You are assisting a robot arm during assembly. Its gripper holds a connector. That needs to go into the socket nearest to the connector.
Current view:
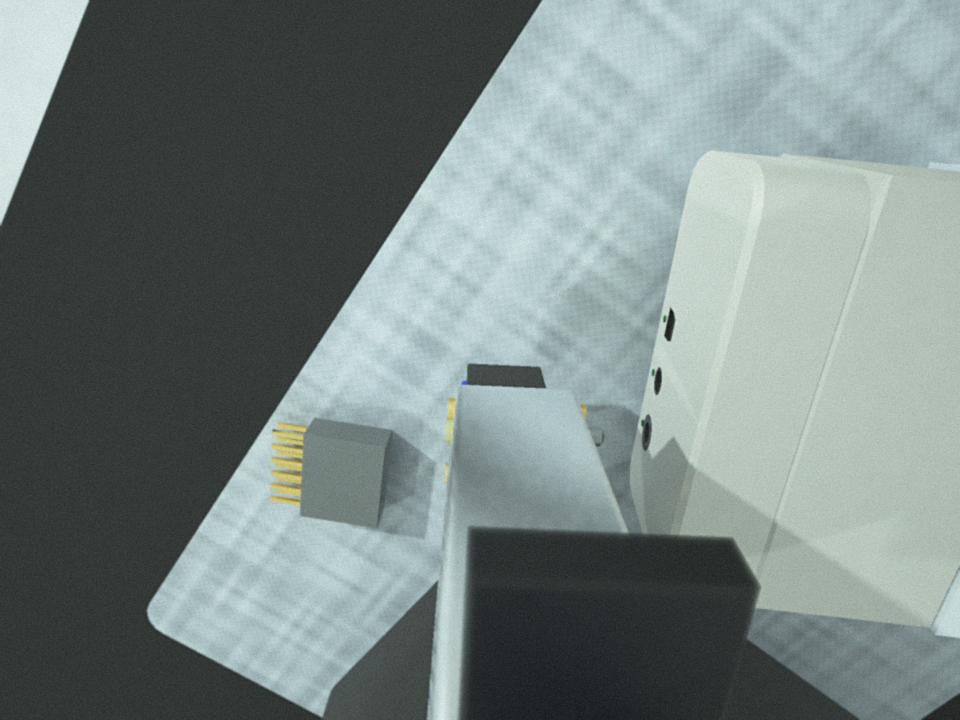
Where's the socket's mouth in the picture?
(646, 432)
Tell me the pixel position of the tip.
(602, 436)
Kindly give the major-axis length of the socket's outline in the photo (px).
21 px
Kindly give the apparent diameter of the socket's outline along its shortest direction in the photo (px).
5 px
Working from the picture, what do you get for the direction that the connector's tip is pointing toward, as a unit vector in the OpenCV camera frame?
[1.00, 0.05, 0.02]
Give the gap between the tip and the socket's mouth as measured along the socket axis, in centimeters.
1.21 cm
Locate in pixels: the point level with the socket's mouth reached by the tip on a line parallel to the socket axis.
(646, 441)
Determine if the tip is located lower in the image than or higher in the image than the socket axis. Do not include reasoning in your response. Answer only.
Lower
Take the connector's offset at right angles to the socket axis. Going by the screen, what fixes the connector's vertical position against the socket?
Bring it higher
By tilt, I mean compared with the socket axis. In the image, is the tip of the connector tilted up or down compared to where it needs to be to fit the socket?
up
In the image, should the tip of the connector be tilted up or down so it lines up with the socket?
down
